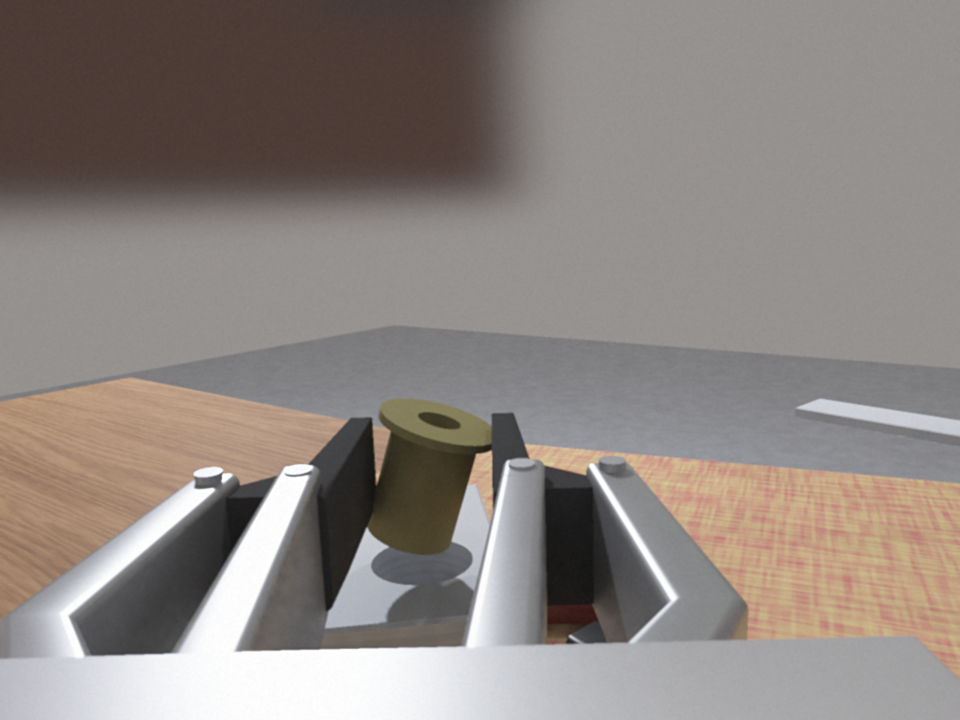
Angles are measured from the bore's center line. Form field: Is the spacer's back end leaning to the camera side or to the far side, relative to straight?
The back end leans 4.1° to the camera side.
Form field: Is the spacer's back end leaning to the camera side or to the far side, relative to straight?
The back end leans 4.1° to the camera side.
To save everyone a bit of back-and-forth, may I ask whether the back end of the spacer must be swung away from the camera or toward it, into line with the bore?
Away
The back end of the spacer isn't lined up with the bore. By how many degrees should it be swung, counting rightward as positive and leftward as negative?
-16.9°
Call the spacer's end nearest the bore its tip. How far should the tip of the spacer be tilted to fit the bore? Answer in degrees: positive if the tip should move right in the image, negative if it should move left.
+16.9°
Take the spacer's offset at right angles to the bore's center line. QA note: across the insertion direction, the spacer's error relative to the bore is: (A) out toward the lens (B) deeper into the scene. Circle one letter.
A
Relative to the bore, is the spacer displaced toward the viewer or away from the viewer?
Toward the viewer
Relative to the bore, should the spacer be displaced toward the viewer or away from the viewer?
Away from the viewer
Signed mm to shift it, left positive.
-2.7 mm
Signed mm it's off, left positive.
2.7 mm
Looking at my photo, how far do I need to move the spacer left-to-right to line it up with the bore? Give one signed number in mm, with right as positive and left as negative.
+2.7 mm
